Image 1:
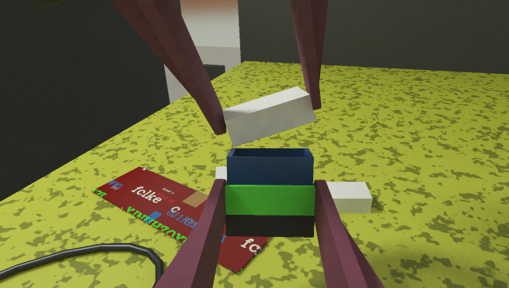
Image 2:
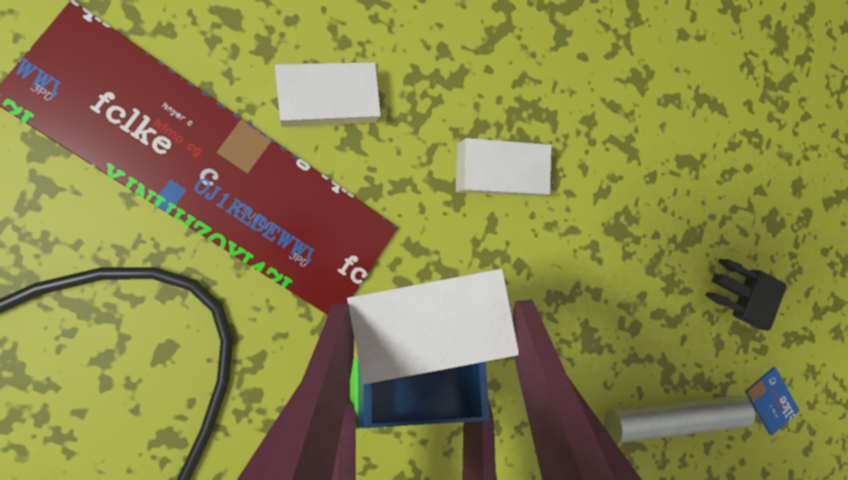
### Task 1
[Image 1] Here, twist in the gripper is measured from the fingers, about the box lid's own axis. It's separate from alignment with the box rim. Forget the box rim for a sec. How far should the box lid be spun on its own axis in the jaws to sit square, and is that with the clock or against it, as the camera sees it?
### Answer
9 degrees with the clock
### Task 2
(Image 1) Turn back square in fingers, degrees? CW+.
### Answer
+9°
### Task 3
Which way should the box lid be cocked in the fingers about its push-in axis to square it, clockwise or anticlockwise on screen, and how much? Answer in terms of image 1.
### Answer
clockwise, 9°
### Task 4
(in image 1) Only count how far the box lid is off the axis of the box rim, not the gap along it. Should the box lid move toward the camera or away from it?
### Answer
toward
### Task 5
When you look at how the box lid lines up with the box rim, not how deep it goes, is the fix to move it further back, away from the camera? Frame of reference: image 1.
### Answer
No
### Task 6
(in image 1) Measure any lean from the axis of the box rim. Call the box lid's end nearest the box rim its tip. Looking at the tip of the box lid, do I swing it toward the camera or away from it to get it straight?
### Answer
Toward
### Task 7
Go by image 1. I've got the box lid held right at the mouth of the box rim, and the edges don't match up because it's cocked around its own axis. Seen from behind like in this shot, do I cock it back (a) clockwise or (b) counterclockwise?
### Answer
a
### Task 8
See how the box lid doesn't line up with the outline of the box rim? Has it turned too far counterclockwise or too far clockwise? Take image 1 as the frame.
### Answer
counterclockwise
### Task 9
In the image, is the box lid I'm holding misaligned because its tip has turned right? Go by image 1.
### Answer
Yes
